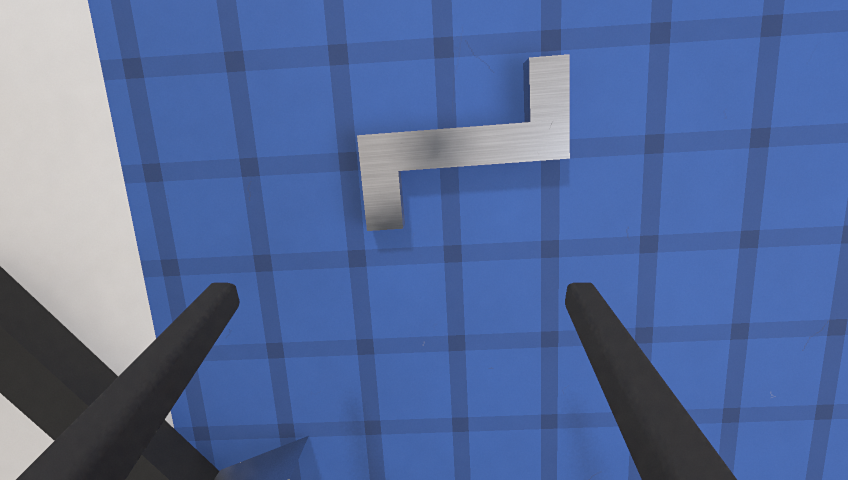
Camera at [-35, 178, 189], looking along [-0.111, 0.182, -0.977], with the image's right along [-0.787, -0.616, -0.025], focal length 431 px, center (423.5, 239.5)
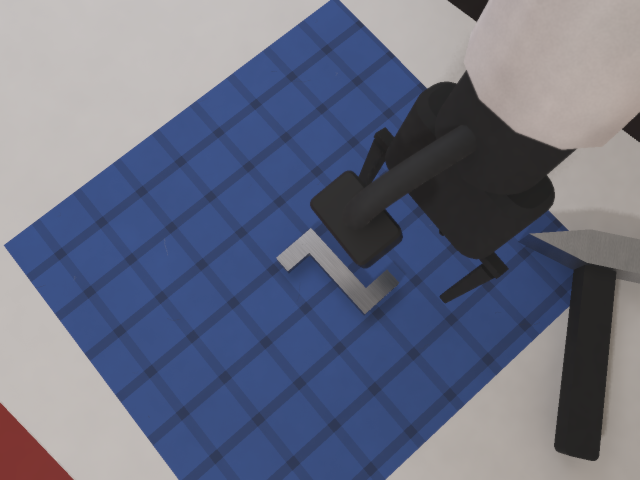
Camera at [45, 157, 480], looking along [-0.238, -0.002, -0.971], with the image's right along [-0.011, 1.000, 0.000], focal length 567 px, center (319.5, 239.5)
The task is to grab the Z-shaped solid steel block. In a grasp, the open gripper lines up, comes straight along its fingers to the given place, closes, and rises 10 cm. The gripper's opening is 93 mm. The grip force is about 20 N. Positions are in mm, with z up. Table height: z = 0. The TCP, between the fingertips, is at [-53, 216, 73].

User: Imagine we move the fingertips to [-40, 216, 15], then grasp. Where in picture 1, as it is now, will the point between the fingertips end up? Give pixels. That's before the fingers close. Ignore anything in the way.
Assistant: [386, 227]

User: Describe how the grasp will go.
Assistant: The fingers miss it, and close on air.
